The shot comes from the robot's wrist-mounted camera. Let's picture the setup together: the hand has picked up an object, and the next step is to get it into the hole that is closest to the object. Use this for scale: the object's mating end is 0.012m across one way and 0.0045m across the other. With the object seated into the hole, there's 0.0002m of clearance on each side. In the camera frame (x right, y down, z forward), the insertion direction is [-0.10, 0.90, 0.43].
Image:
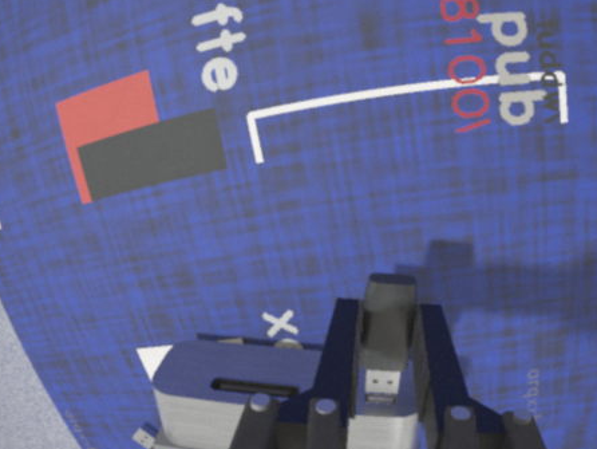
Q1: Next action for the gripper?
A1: Swing the object's back end 3.2° away from the camera, pivoting on its tip. Shift the object 1.0 mm away from the camera. Then push it straight in.

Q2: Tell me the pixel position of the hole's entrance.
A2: (380, 398)

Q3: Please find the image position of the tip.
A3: (381, 389)

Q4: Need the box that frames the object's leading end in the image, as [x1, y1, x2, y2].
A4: [365, 384, 397, 394]

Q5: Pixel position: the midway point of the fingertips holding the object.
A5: (387, 321)

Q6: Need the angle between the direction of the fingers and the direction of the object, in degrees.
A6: 84.9°

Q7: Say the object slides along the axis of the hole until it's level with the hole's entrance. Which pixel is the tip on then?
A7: (380, 400)

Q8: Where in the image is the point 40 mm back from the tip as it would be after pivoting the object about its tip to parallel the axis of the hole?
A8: (390, 294)
